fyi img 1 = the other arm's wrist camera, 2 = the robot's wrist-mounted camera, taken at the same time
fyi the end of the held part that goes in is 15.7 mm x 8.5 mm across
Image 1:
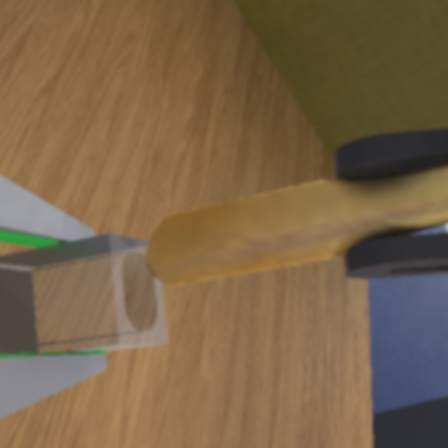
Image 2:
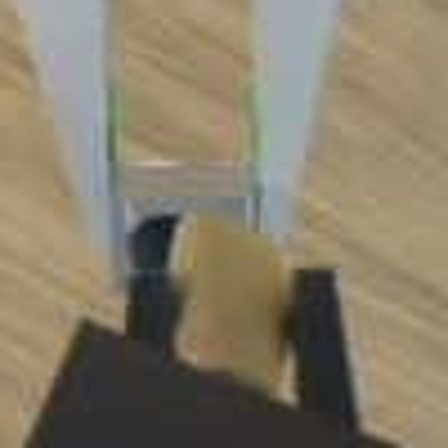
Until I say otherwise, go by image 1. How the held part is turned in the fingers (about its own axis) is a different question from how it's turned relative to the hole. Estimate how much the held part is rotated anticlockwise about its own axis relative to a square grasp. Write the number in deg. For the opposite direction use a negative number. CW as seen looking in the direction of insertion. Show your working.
Across its leading end, its midline runs from (150, 273) to (160, 234)
Square in the fingers, that would run from (157, 276) to (153, 230)
So it's rolled about 26° clockwise
Answer: -26
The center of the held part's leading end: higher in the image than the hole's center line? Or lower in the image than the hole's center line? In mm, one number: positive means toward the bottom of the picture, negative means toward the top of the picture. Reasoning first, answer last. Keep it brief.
Leading end at (155, 253), hole at (140, 291)
Gap along the axis ≈ 6.2 mm
Pushed straight in, it lands at (130, 258)
Its miss has a component of 34.2 px toward the top of the picture
Scale that way ≈ 4.89 px/mm
Offset = 34.2 / 4.89 = 7.0 mm
Answer: -7.0
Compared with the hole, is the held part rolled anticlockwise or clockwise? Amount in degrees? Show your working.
Across its leading end, its midline runs from (150, 273) to (160, 234)
Matched to the hole, that would run from (157, 276) to (153, 230)
So it's rolled about 26° clockwise
Answer: Clockwise, 26°
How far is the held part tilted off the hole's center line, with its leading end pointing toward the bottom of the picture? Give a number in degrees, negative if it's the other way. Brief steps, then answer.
Leading end at (155, 253)
50 mm back along its center line: (388, 206)
If it were straight, that would be at (391, 209)
The difference has a component of 3.0 px toward the top of the picture
At about 5.82 px/mm, that's 3.0 / 5.82 = 0.5 mm
Its back end leans asin(0.5 / 50) = 1° that way, so its leading end points toward the bottom of the picture
Answer: 1
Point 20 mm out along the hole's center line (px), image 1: (223, 277)
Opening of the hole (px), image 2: (183, 246)
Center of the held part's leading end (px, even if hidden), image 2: (228, 240)
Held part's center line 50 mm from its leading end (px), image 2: (232, 324)
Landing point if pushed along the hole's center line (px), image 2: (227, 232)
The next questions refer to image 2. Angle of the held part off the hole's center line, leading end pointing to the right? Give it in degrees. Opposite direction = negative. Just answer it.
0
